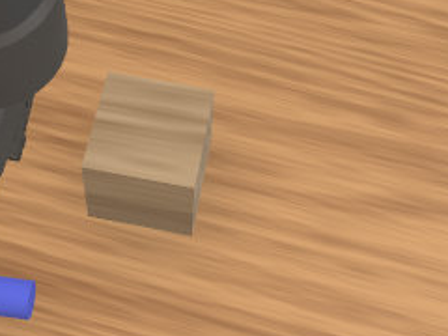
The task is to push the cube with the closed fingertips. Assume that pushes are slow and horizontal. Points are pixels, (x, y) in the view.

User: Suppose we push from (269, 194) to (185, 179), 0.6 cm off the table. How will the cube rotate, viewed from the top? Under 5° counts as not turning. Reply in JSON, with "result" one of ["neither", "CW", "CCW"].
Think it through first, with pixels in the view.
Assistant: In the view, it goes mostly left.
The center of mass is at (150, 154). Projected to the push's height, it's at (150, 172).
The push's line passes through the center of mass.
Pushing left, through the center of mass, slides it with almost no turn.
Answer: {"result": "neither"}
